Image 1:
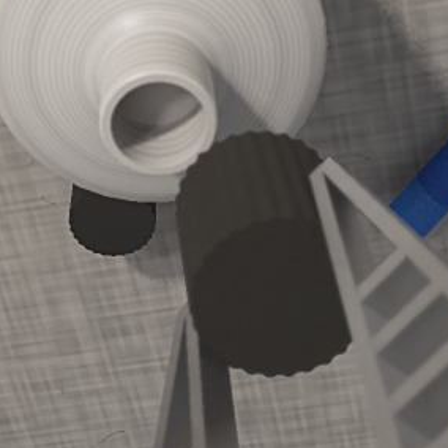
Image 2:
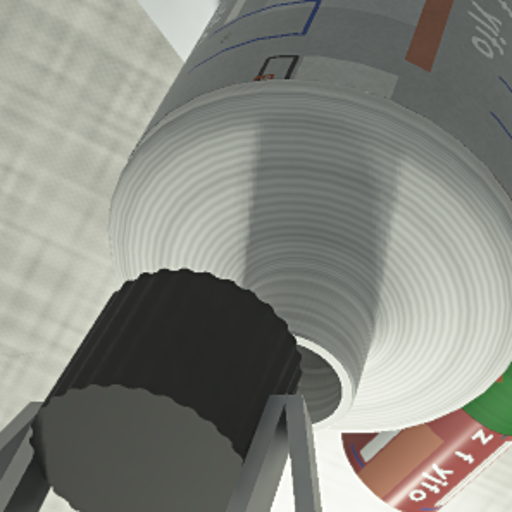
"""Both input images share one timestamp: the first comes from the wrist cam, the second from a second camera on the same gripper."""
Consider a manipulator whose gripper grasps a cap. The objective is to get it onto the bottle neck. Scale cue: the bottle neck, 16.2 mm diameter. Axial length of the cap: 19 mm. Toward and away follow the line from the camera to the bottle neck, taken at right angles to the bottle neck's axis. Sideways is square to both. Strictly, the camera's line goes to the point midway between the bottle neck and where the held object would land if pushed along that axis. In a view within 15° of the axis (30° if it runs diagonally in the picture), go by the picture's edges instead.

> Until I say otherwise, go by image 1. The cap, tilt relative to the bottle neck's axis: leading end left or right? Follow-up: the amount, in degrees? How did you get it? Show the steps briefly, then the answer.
Leading end at (256, 203)
10 mm back along its center line: (269, 251)
If it were straight, that would be at (265, 253)
The difference has a component of 3.8 px right
At about 8.34 px/mm, that's 3.8 / 8.34 = 0.5 mm
Its back end leans asin(0.5 / 10) = 3° that way, so its leading end points left
So: left, 3 degrees
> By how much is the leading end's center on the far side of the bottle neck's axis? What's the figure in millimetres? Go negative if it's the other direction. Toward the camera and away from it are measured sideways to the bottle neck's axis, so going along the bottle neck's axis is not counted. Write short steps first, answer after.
Image 1: leading end at (256, 203), bottle neck at (158, 125)
Image 2: leading end at (203, 348), bottle neck at (285, 384)
Let g be the gap along the axis, d the offset away from image 1's camera, and s the offset to the right in image 1
s ≈ 11.5 mm
In image 1 it looks 10.4 mm out along the axis: 0.51 g + 0.86 d - 0.06 s = 10.4
In image 2 it looks -0.8 mm out along the axis: 0.68 g - 0.7 d - 0.2 s = -0.8
Solving: g = 9.6 mm, d = 7.2 mm
So: 7.2
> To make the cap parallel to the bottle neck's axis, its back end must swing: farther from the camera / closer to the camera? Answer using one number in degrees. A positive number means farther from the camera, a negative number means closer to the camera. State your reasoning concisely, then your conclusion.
Leading end at (256, 203)
10 mm back along its center line: (269, 251)
If it were straight, that would be at (265, 253)
The difference has a component of 1.8 px closer to the camera
At about 7.09 px/mm, that's 1.8 / 7.09 = 0.3 mm
Its back end leans asin(0.3 / 10) = 2° that way, so its leading end points farther from the camera
So: 2
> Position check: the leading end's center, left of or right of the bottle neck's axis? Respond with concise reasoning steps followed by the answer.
Leading end at (256, 203), bottle neck at (158, 125)
Gap along the axis ≈ 9.6 mm
Pushed straight on, it lands at (248, 162)
Its miss has a component of 84.5 px right
Scale that way ≈ 7.32 px/mm
Offset = 84.5 / 7.32 = 11.5 mm
So: right
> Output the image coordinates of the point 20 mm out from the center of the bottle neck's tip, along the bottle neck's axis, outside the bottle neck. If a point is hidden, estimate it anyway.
(163, 214)
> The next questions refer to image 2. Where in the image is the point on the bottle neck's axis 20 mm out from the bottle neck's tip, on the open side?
(242, 503)
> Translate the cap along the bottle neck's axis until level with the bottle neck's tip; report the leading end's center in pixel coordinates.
(227, 295)
